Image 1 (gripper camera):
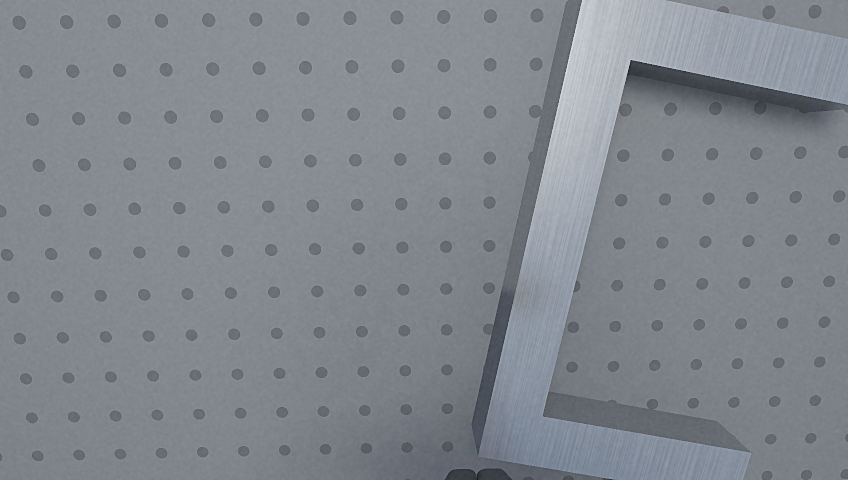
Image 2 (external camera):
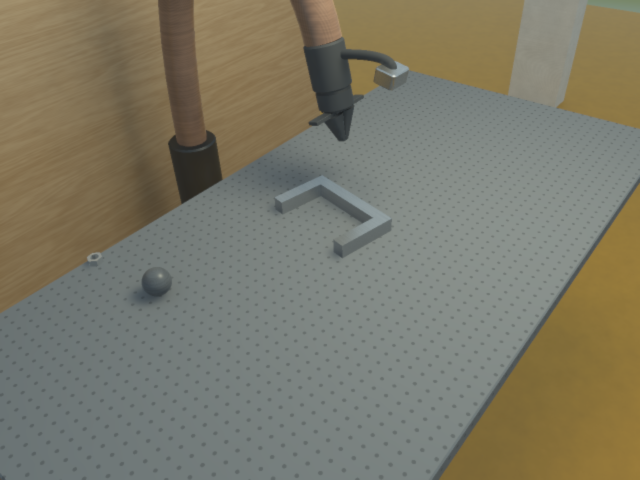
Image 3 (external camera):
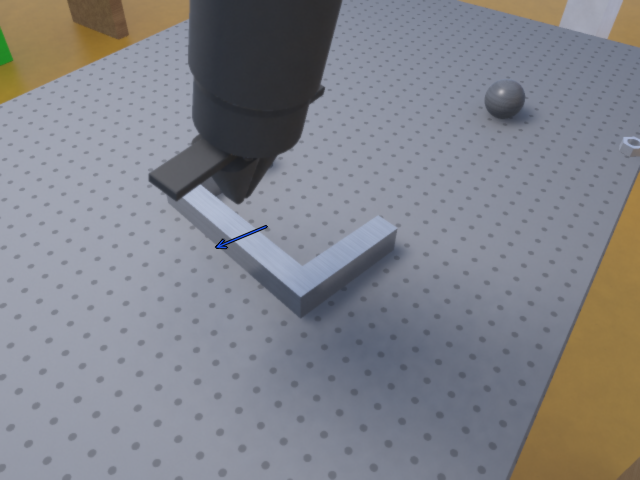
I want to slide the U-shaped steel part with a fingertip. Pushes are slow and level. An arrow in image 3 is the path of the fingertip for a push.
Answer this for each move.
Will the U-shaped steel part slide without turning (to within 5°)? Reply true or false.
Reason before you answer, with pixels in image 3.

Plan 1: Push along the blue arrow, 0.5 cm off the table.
Center of mass: [261, 223]
Path: [266, 226] to [217, 246]
Looking along the push, its line passes 0.2 cm right of the center of mass.
That leaves almost no lever to turn it.
Answer: true
